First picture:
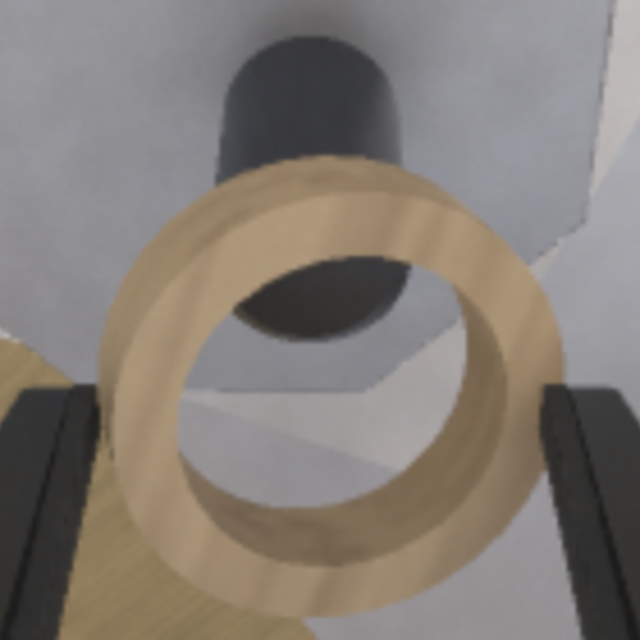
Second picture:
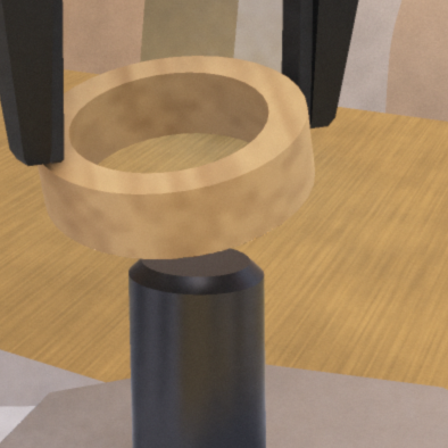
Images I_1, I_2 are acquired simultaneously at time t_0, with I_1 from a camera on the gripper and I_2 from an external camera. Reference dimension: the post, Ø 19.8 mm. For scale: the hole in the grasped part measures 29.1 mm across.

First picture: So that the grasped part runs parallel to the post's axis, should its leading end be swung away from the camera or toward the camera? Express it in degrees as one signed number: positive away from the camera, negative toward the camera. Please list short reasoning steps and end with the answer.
Leading end at (315,368)
10 mm back along its center line: (343,414)
If it were straight, that would be at (315,435)
The difference has a component of 18.0 px toward the camera
At about 9.27 px/mm, that's 18.0 / 9.27 = 1.9 mm
Its tail end leans asin(1.9 / 10) = 11° that way, so its leading end points away from the camera
Answer: -11
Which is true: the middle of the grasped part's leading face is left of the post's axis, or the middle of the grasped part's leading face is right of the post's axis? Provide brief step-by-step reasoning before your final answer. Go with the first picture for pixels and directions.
Leading end at (315,368), post at (309,269)
Gap along the axis ≈ 10.9 mm
Pushed straight on, it lands at (315,303)
Its miss has a component of 6.9 px right
Scale that way ≈ 10.39 px/mm
Offset = 6.9 / 10.39 = 0.7 mm
Answer: right
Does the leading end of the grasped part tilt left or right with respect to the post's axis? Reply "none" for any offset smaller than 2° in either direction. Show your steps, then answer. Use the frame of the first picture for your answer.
Leading end at (315,368)
10 mm back along its center line: (343,414)
If it were straight, that would be at (315,435)
The difference has a component of 28.3 px right
At about 11.68 px/mm, that's 28.3 / 11.68 = 2.4 mm
Its tail end leans asin(2.4 / 10) = 14° that way, so its leading end points left
Answer: left
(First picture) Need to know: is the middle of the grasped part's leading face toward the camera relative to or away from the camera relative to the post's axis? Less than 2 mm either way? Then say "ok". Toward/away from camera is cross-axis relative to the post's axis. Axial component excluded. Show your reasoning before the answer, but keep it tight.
The first picture: leading end at (315,368), post at (309,269)
The second picture: leading end at (177,183), post at (195,259)
Let g be the gap along the axis, d the offset away from the first picture's camera, and s the offset to the right in the first picture
s ≈ 0.7 mm
In the first picture it looks 8.9 mm out along the axis: 0.52 g + 0.85 d = 8.9
In the second picture it looks 11.3 mm out along the axis: 0.95 g + 0.27 d - 0.15 s = 11.3
Solving: g = 10.9 mm, d = 3.8 mm
Answer: away
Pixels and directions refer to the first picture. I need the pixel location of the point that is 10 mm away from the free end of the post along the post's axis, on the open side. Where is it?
(308,328)
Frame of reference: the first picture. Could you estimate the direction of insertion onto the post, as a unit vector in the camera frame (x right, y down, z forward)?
[0.00, -0.60, 0.80]
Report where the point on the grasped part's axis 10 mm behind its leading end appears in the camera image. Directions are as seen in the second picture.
(168,125)
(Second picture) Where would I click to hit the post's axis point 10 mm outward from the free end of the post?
(194,194)
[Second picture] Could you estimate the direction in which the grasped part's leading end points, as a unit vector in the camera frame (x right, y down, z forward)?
[0.22, 0.89, 0.40]
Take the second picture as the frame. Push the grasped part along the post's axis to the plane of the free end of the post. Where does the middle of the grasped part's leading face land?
(178,253)
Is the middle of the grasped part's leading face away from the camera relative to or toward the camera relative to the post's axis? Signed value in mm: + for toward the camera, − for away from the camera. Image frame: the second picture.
-3.0
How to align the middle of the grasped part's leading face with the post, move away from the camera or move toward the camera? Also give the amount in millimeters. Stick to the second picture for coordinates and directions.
toward, 3.0 mm
